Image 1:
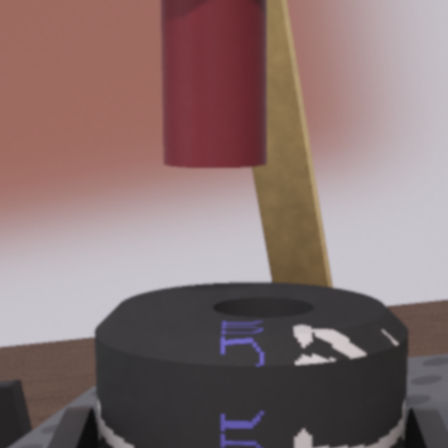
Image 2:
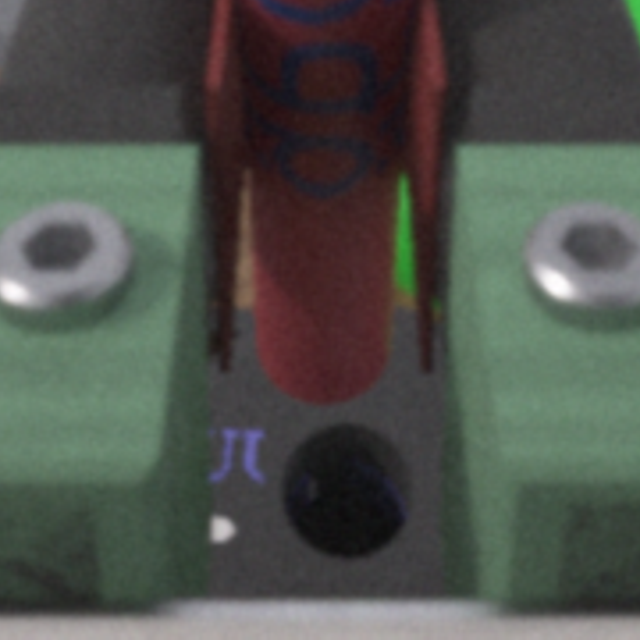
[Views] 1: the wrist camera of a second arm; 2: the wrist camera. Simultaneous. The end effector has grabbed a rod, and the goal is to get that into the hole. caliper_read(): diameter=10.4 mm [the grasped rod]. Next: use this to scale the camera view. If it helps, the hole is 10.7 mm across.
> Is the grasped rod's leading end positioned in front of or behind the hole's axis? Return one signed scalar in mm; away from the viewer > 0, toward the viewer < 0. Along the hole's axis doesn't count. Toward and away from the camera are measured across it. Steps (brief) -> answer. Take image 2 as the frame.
Image 2: tip at (324, 338), hole at (347, 488)
Image 1: tip at (215, 163), hole at (263, 307)
Let g be the gap along the axis, d the offset away from image 2's camera, and s the offset to the right in image 2
s ≈ -2.0 mm
In image 2 it looks 10.3 mm out along the axis: 0.38 g + 0.93 d + 0.02 s = 10.3
In image 1 it looks 14.4 mm out along the axis: 0.98 g - 0.01 d + 0.2 s = 14.4
Solving: g = 15.2 mm, d = 4.9 mm
=> 4.9

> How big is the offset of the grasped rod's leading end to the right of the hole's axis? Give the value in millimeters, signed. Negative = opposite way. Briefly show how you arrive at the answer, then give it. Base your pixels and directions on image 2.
Tip at (324, 338), hole at (347, 488)
Gap along the axis ≈ 15.1 mm
Pushed straight in, it lands at (323, 426)
Its miss has a component of 24.4 px to the left
Scale that way ≈ 12.07 px/mm
Offset = 24.4 / 12.07 = 2.0 mm
=> -2.0
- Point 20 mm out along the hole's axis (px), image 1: (264, 112)
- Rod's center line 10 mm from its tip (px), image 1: (214, 60)
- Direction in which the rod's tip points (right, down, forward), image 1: [0.00, 0.96, 0.27]
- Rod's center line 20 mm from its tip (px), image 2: (324, 192)
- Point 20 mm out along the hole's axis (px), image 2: (350, 371)
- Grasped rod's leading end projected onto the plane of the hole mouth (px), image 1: (216, 311)

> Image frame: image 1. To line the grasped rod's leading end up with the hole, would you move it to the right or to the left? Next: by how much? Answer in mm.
5.0 mm right
